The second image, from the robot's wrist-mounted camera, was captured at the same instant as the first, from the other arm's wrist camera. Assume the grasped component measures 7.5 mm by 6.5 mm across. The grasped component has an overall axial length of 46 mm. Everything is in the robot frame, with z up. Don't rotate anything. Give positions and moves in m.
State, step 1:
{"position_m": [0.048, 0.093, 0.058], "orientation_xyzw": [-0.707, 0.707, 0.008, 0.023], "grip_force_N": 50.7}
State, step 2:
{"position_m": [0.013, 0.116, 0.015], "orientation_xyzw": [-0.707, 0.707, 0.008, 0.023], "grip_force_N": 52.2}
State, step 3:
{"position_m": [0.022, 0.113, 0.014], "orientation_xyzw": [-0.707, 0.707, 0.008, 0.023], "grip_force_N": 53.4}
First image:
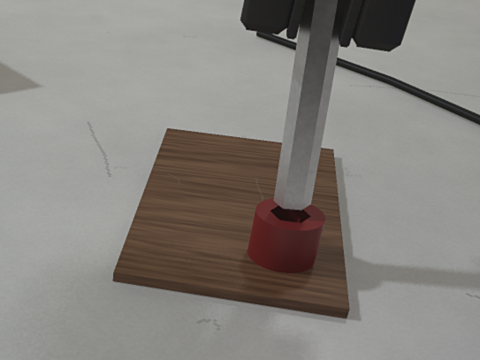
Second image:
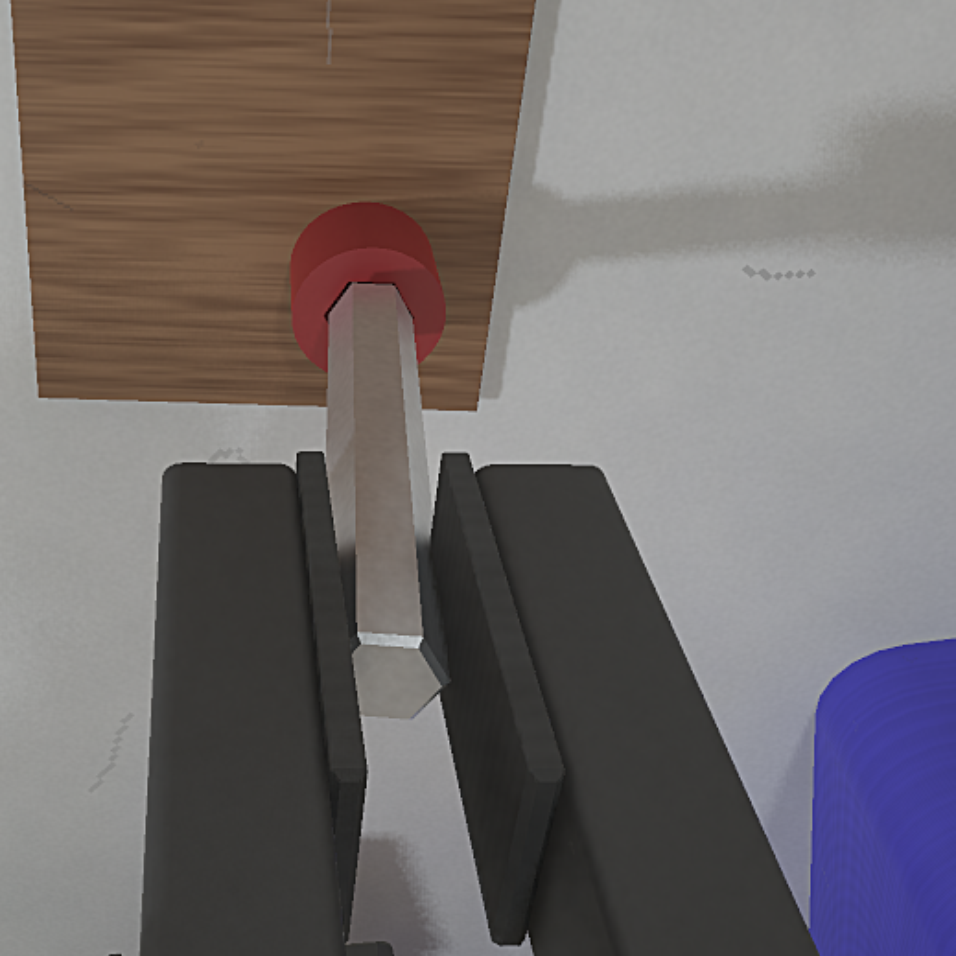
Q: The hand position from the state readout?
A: [0.022, 0.113, 0.014]
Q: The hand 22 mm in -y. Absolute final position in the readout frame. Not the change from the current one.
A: [0.022, 0.091, 0.014]
